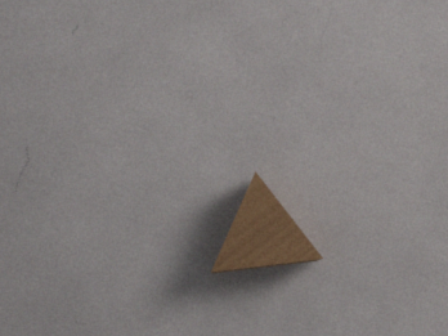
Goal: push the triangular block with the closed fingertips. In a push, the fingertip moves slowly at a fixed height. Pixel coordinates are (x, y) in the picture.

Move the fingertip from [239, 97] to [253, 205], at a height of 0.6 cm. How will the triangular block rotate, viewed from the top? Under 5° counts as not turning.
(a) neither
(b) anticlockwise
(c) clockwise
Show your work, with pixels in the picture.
In the picture, it goes mostly down.
The center of mass is at [261, 235].
The push's line passes through the center of mass.
Pushing down, through the center of mass, slides it with almost no turn.
Answer: a
